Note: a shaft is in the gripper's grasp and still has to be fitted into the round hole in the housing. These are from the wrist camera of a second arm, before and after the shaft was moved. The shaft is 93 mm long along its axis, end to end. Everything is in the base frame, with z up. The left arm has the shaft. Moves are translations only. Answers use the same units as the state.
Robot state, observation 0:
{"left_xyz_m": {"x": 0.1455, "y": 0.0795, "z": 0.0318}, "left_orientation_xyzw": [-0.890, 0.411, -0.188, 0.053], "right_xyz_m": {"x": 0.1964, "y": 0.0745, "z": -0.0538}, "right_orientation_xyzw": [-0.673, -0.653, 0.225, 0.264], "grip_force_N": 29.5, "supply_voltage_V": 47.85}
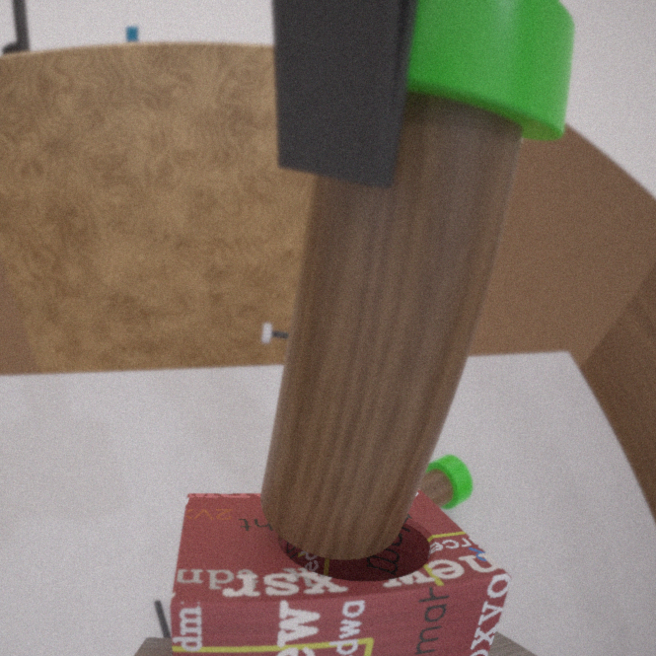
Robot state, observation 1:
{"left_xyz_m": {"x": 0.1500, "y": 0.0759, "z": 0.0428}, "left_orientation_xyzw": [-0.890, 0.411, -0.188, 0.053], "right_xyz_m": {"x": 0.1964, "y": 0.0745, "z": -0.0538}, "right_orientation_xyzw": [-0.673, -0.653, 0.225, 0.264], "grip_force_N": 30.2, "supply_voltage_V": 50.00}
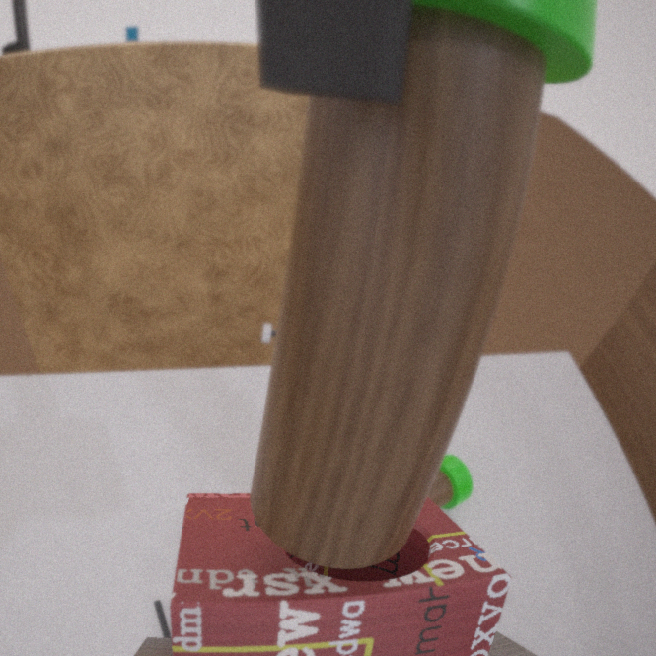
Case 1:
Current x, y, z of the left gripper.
{"x": 0.1500, "y": 0.0759, "z": 0.0428}
